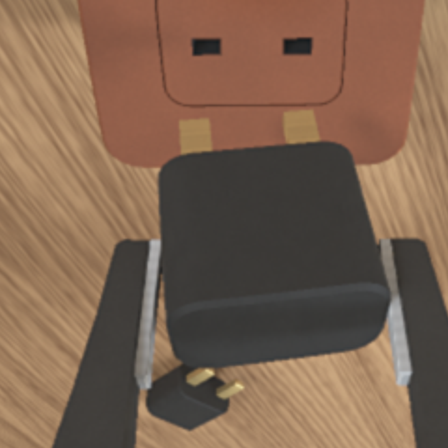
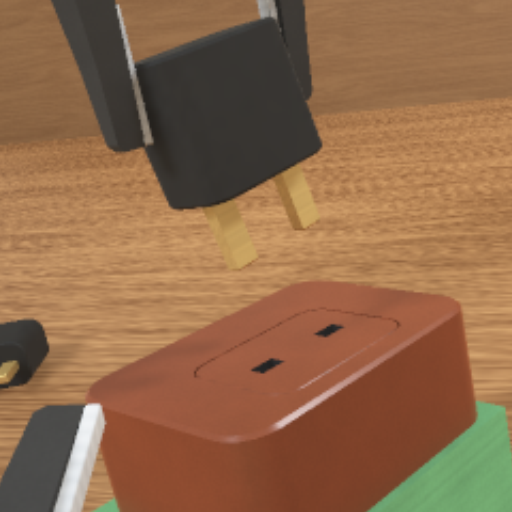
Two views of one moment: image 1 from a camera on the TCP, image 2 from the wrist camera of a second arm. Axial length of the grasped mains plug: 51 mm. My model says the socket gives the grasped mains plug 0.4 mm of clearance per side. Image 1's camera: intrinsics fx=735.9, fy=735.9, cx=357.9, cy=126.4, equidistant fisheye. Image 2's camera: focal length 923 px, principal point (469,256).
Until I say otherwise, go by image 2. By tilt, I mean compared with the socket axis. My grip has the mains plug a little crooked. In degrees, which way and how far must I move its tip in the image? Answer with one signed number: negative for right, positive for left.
10°
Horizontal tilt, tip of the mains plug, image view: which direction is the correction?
Left
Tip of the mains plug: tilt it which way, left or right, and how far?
10° to the left
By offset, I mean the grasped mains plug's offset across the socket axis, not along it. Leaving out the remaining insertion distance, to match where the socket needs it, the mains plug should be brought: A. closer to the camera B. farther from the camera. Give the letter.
A
